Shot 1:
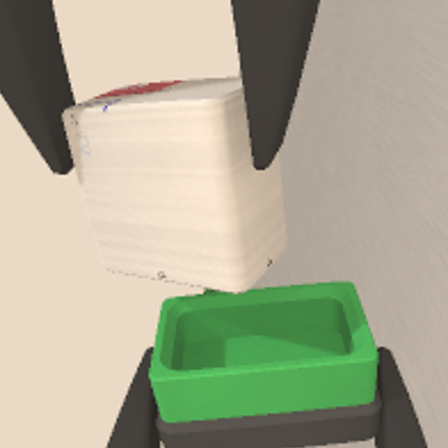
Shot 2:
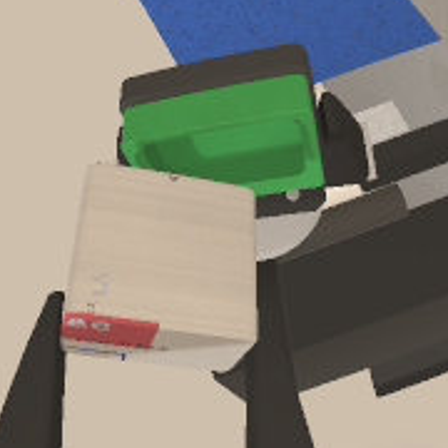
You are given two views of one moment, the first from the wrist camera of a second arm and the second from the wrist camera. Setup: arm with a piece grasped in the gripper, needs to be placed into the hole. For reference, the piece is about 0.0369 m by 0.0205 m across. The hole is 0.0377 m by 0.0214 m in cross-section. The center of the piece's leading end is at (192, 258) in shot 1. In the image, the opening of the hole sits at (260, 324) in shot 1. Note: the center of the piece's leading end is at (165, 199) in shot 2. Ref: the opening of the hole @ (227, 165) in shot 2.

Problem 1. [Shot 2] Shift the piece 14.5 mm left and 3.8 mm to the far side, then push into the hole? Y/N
No. That move goes the wrong way. Turn the piece 30 degrees counterclockwise, as seen from its rear end. Move the piece 14.5 mm right and 3.8 mm to the far side. Then push it straight in.

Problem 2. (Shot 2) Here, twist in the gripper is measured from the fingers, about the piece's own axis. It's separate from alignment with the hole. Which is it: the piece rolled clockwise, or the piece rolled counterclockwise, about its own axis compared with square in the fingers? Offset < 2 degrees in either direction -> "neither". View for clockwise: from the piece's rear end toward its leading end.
clockwise
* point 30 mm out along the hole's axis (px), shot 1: (247, 191)
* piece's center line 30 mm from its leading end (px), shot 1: (166, 119)
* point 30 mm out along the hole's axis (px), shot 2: (231, 272)
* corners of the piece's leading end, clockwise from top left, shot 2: (90, 160), (253, 188), (228, 233), (84, 211)
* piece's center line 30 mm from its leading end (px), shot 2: (156, 321)
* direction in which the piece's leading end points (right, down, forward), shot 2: [0.05, -0.91, 0.41]
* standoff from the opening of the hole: 13.3 mm
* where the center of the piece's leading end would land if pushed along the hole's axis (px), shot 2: (166, 155)
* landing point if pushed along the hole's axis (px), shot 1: (201, 309)

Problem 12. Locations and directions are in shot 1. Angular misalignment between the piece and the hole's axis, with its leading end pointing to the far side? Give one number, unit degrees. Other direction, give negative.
-1

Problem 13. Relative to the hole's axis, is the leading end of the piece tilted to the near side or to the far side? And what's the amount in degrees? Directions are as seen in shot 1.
near side, 1 degree

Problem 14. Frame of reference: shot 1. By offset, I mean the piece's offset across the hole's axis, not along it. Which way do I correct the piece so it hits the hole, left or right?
right

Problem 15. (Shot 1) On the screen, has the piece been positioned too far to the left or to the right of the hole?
It has been positioned too far to the left.
